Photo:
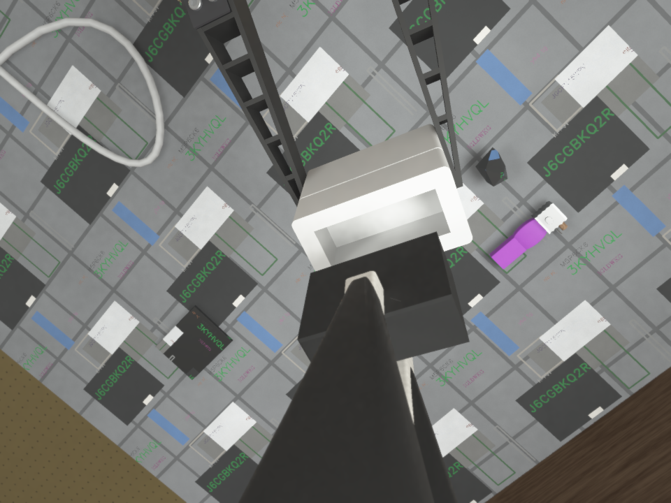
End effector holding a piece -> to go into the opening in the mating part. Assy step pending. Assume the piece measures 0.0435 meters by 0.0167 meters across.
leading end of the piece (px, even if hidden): (380, 271)
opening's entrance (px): (381, 232)
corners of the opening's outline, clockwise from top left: (313, 231), (435, 188), (450, 232), (333, 270)
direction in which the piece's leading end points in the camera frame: [0.06, -0.51, 0.86]
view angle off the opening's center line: 28 degrees
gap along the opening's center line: 15.3 mm
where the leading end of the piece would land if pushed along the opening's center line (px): (379, 248)
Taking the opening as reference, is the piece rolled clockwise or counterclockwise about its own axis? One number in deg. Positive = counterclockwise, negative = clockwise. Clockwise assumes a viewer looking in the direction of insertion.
0
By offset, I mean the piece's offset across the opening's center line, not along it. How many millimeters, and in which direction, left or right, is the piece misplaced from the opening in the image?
0.8 mm, left
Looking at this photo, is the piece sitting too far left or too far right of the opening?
It's sitting too far left.
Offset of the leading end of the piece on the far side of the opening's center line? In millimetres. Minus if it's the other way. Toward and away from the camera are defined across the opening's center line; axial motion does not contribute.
6.8
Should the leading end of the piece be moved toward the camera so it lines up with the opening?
yes
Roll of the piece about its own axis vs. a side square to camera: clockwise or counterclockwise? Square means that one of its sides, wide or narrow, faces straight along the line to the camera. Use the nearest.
counterclockwise
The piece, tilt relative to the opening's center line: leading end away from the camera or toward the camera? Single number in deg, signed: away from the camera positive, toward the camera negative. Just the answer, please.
0
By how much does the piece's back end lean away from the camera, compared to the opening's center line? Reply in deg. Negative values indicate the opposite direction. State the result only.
0
